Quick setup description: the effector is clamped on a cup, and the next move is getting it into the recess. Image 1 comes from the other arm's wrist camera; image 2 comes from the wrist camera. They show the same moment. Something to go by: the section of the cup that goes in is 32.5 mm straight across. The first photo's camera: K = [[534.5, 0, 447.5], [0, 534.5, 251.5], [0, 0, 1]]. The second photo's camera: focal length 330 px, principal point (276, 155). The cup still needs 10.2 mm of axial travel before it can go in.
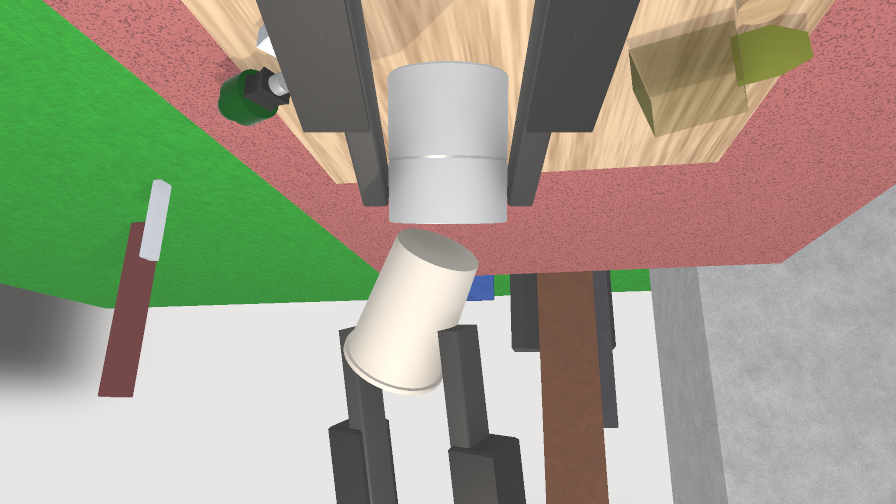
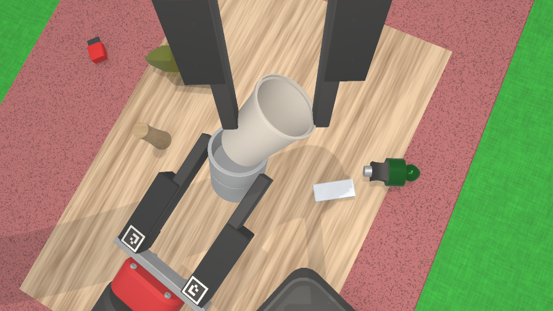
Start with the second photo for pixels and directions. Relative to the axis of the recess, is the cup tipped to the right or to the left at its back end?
right
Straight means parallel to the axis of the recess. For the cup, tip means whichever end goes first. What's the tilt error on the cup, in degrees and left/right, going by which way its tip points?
26° left
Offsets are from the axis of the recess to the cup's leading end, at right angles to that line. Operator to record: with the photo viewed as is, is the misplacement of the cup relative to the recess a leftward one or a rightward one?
Rightward
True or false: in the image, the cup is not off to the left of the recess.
True
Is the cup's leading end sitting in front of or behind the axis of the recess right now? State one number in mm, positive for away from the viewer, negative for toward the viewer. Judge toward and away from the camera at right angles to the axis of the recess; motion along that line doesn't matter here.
-2
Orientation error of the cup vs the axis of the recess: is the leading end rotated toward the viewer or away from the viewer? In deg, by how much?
1° toward
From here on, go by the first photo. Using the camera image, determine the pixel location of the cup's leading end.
(438, 248)
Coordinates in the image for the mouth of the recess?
(448, 221)
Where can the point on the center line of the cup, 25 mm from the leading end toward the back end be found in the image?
(416, 304)
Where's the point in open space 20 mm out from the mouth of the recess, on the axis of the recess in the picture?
(448, 274)
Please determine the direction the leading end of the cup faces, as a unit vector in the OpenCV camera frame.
[0.35, -0.87, -0.35]
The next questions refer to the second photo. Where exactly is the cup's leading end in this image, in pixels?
(243, 144)
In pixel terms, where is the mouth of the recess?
(239, 148)
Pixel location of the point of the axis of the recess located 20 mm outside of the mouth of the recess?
(239, 133)
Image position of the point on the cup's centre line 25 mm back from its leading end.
(262, 127)
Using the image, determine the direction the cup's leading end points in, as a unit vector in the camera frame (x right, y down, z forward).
[-0.56, 0.40, 0.73]
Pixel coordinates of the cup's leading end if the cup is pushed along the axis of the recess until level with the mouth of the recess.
(242, 151)
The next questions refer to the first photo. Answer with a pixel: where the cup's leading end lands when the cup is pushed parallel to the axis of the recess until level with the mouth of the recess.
(438, 221)
